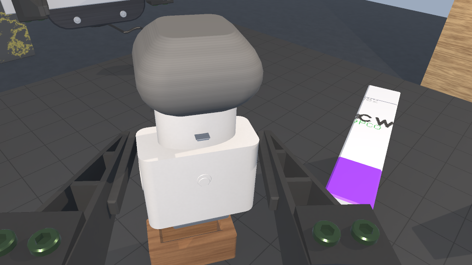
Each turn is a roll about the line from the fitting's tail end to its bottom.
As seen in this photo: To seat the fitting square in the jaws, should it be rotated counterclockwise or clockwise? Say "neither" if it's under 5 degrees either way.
Clockwise
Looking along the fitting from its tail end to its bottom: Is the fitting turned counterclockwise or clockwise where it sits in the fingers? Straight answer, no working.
Counterclockwise
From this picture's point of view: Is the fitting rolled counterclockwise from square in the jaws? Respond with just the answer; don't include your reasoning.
Yes
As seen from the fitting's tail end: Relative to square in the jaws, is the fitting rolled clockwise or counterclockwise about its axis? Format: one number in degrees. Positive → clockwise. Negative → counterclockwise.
-13.0
